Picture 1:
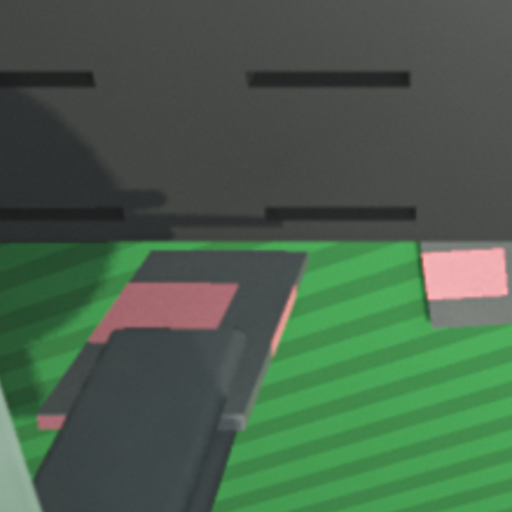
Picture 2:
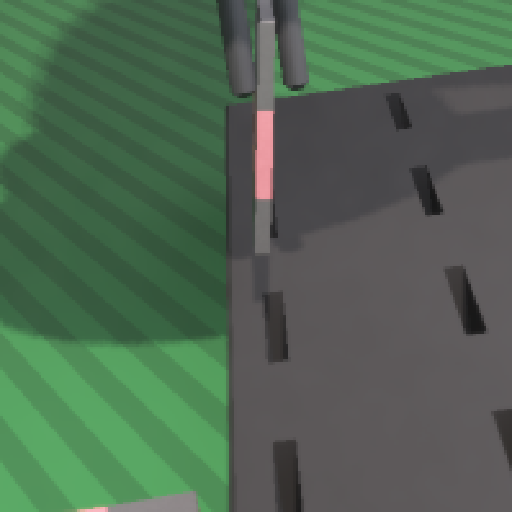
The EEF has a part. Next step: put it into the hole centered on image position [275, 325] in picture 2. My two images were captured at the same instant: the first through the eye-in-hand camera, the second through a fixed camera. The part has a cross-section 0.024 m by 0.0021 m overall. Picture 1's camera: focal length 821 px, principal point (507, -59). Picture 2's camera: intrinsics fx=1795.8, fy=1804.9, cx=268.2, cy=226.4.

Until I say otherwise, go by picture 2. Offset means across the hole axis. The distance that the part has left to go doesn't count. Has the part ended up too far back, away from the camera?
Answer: Yes
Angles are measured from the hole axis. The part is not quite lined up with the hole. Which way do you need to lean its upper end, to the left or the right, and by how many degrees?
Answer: To the left, 9°
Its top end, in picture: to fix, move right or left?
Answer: left
